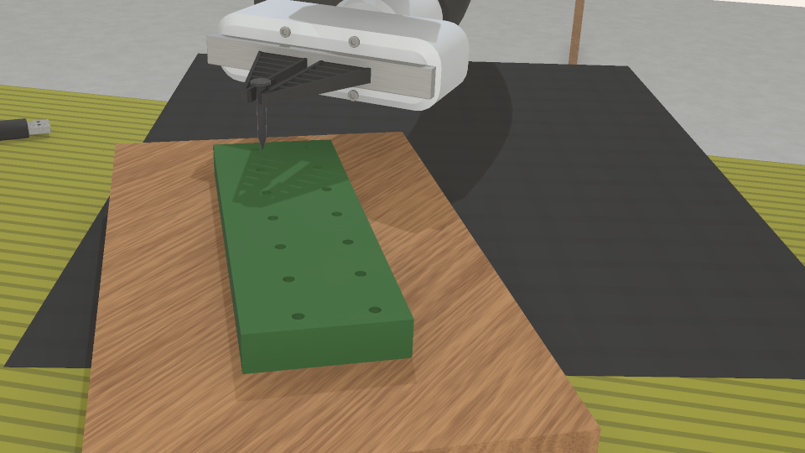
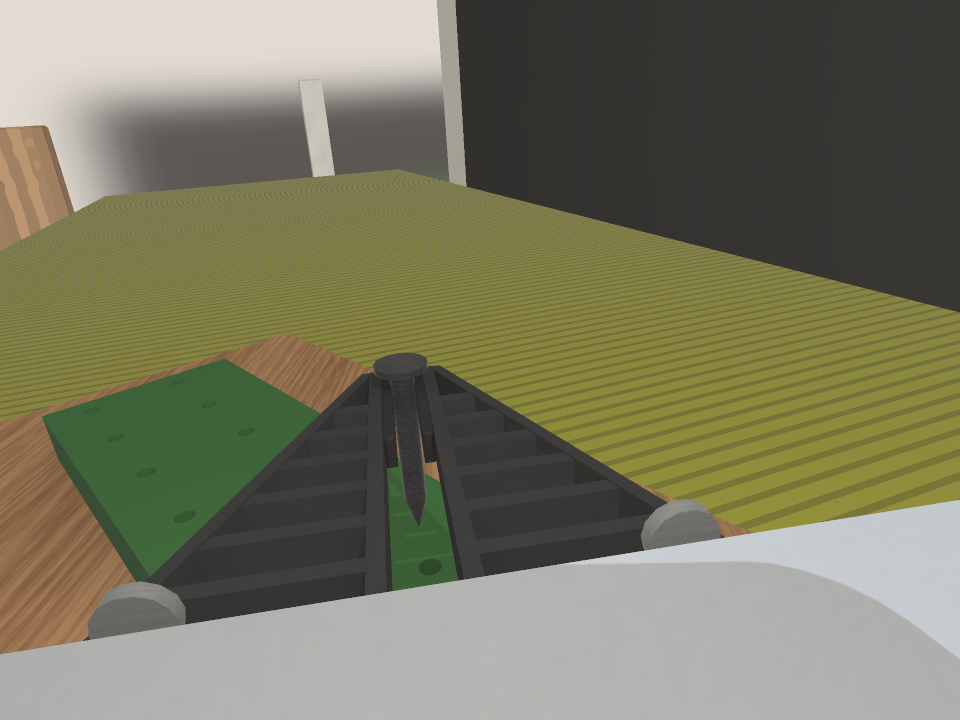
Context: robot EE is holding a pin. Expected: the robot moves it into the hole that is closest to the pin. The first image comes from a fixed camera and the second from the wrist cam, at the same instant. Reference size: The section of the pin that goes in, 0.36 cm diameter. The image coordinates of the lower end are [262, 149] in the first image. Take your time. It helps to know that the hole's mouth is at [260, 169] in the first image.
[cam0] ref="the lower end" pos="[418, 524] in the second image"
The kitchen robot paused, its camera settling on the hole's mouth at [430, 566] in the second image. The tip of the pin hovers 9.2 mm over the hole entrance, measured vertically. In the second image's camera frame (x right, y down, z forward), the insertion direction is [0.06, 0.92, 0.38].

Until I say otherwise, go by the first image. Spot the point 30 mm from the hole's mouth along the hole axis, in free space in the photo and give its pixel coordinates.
[258, 100]
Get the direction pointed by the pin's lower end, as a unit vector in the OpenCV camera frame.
[-0.04, 0.90, 0.43]
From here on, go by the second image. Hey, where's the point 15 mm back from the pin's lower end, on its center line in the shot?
[409, 446]
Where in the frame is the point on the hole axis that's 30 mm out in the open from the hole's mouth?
[413, 412]
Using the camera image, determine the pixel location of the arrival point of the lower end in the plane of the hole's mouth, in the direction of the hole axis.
[423, 568]
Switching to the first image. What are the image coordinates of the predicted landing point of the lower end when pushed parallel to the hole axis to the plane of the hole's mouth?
[263, 170]
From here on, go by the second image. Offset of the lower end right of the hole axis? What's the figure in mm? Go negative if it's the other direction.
-1.2
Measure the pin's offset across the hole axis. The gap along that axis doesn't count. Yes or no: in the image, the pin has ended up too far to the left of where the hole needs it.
Yes
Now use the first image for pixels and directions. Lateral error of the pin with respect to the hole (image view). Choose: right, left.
Right
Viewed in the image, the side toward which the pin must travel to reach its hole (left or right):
Left
